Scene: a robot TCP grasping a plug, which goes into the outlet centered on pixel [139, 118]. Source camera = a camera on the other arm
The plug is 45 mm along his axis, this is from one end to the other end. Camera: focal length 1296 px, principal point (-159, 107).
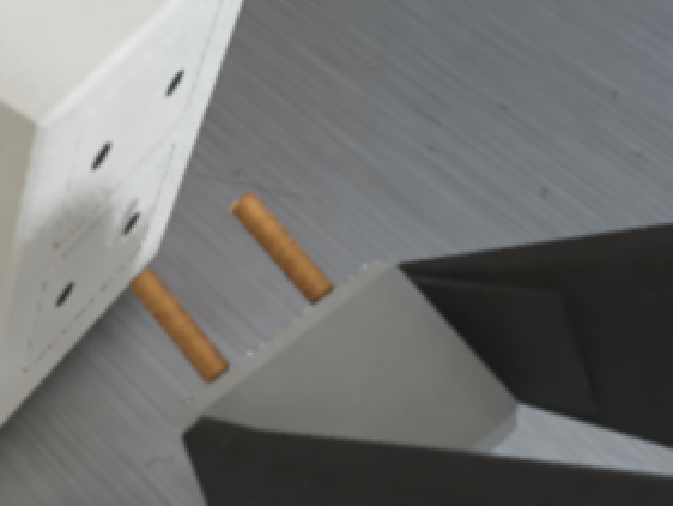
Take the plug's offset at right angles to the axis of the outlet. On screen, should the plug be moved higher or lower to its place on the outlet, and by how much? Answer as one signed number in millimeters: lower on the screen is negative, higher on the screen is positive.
+11 mm

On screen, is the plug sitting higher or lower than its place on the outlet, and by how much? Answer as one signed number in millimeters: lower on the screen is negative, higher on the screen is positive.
-11 mm

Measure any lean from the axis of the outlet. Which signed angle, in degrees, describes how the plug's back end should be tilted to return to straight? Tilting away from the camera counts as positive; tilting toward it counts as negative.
-5°

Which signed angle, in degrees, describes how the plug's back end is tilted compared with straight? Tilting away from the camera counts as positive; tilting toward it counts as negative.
+5°

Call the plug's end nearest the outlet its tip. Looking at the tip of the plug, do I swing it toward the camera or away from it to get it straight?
Away

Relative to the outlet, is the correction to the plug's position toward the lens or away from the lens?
Toward the lens

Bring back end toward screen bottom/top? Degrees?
Toward screen top, 19°

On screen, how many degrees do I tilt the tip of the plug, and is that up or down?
19°, down
